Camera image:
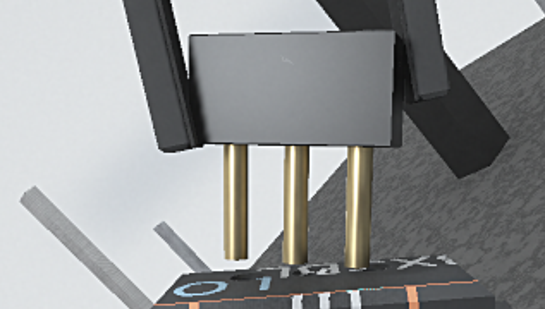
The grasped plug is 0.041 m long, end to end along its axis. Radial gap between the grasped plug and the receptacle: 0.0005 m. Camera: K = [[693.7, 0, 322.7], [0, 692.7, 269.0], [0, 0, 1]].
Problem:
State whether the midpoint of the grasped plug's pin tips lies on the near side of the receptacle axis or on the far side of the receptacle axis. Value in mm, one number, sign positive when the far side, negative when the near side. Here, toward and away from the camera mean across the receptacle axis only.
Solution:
-1
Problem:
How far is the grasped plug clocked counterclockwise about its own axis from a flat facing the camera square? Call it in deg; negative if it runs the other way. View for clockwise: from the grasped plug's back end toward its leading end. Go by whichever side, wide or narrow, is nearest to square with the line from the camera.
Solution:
-17
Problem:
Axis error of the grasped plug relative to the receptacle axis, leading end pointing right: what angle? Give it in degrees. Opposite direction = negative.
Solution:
-5
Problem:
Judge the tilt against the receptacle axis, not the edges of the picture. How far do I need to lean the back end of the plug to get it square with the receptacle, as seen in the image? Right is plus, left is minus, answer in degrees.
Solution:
-5°
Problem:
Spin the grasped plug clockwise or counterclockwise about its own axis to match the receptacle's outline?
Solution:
Counterclockwise
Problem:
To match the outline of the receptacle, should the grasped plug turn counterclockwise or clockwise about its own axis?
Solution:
Counterclockwise
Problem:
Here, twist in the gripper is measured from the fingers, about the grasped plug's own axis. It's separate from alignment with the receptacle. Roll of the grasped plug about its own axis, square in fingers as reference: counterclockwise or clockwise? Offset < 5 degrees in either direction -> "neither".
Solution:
Clockwise
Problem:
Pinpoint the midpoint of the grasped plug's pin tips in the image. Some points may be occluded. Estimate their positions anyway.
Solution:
[295, 262]
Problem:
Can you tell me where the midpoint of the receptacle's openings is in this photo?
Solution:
[310, 272]
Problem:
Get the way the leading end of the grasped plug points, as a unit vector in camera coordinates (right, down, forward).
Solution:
[-0.02, 0.99, 0.17]
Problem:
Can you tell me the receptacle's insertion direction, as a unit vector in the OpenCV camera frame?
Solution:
[0.07, 0.98, 0.18]
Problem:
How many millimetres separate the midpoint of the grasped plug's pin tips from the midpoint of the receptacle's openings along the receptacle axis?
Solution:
2 mm
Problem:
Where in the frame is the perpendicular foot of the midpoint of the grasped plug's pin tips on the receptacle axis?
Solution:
[309, 260]
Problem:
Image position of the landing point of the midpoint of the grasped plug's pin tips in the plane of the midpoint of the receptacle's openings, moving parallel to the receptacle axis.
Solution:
[296, 274]
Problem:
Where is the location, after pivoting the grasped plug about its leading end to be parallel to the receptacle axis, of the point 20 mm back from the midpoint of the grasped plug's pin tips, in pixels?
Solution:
[286, 156]
